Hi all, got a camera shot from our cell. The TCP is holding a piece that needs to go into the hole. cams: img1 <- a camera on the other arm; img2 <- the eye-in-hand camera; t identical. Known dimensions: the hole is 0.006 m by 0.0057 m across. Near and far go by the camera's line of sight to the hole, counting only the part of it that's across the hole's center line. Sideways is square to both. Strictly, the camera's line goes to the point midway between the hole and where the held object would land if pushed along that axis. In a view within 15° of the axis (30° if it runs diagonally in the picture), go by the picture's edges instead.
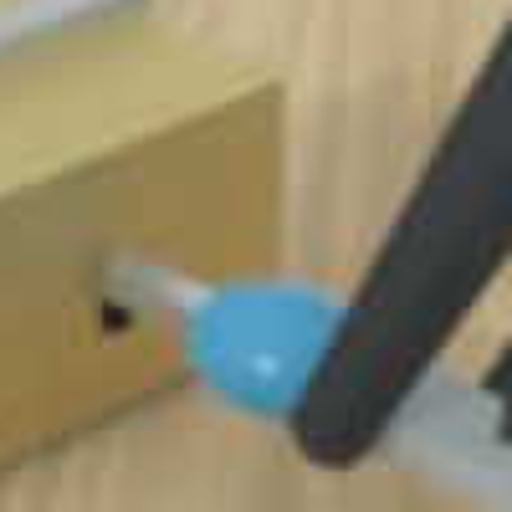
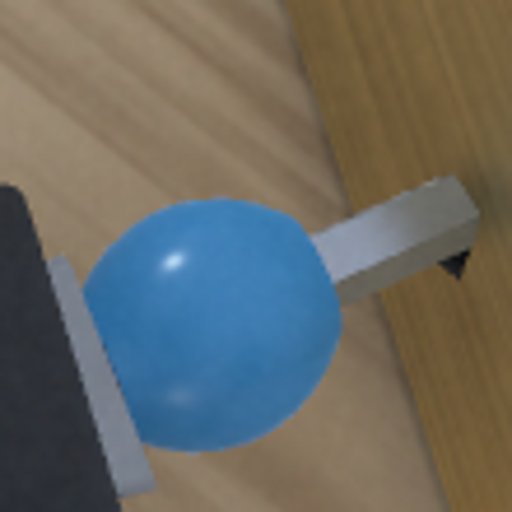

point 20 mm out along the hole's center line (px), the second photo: (207, 301)
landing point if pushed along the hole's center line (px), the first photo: (108, 270)
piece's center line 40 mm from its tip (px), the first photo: (446, 429)
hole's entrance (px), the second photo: (442, 231)
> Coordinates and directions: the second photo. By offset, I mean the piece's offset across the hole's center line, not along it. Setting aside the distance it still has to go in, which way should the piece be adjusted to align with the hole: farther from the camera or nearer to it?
Farther
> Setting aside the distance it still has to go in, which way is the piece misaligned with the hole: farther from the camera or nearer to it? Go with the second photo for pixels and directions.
Nearer
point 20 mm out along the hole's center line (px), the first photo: (259, 375)
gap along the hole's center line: 1 mm
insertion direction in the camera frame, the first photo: [-0.64, -0.37, 0.68]
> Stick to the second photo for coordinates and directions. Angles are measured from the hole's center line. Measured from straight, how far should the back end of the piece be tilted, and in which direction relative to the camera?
5.7°, toward the camera
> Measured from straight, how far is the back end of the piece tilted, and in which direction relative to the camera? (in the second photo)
5.7°, away from the camera
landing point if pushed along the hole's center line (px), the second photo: (472, 202)
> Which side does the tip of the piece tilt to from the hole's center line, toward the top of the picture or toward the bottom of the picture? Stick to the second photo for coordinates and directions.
up
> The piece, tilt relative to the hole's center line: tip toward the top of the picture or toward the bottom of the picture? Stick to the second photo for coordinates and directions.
up
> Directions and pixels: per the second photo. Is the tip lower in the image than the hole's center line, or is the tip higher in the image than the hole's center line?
higher
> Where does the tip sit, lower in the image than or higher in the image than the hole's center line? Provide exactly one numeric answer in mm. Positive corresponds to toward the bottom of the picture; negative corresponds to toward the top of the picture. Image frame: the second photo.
-1
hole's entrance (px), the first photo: (119, 307)
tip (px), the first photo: (116, 274)
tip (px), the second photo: (458, 206)
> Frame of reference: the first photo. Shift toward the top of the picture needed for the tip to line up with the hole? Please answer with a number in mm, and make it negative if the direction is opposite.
-3
